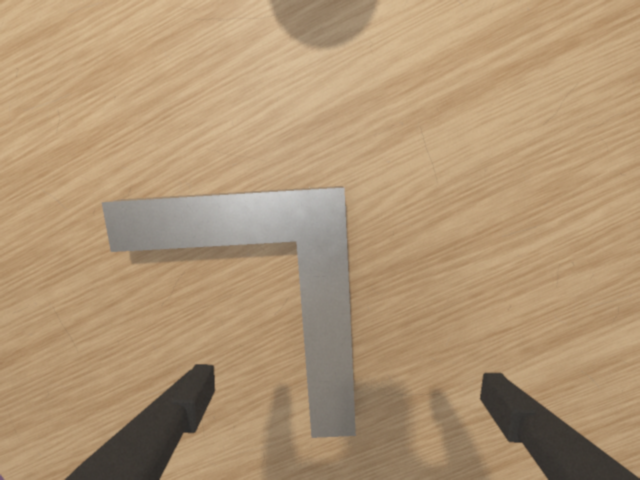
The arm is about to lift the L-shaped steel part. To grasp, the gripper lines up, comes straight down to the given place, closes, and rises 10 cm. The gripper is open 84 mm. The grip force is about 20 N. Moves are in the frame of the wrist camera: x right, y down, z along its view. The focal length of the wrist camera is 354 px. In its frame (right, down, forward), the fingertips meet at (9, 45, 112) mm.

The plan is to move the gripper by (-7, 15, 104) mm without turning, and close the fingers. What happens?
It swings in the fingers, since they grip too far from its center of mass.
